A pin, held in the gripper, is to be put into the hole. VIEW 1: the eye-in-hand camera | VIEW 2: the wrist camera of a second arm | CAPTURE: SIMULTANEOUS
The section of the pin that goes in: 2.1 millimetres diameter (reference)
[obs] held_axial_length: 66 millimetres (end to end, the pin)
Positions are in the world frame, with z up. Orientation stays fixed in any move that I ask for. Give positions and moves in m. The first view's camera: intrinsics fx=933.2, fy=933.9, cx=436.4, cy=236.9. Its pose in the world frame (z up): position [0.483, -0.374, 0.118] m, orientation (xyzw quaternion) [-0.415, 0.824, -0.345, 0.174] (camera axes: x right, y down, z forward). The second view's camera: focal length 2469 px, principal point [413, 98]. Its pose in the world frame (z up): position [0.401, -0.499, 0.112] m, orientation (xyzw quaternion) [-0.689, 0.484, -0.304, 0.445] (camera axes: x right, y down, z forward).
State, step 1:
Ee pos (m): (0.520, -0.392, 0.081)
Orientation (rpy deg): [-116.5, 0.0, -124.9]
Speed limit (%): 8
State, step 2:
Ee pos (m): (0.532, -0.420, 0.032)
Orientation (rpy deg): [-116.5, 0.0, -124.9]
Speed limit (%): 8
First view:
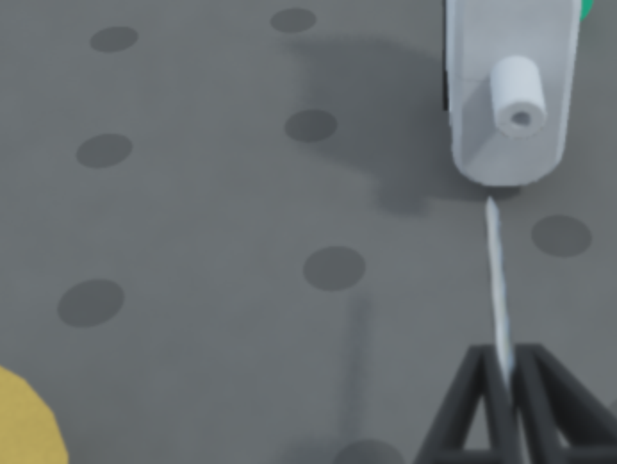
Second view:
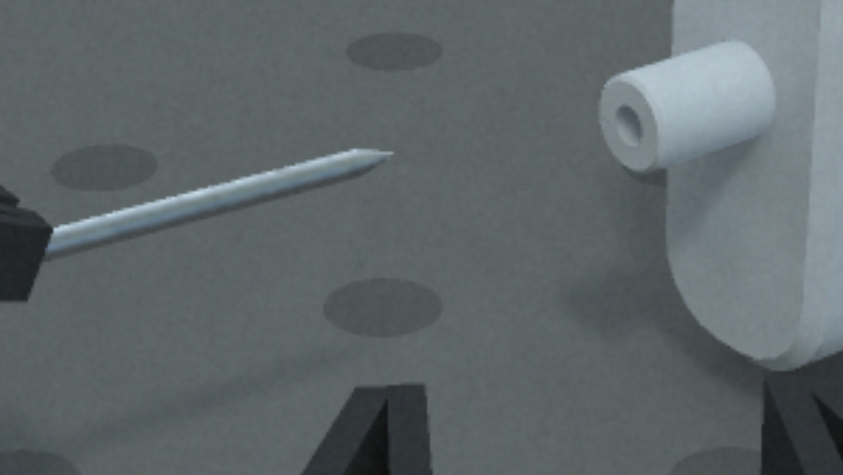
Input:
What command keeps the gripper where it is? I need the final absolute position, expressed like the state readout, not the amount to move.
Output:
(0.532, -0.420, 0.032)

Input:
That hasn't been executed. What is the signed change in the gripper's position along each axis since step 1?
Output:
(0.012, -0.028, -0.049)
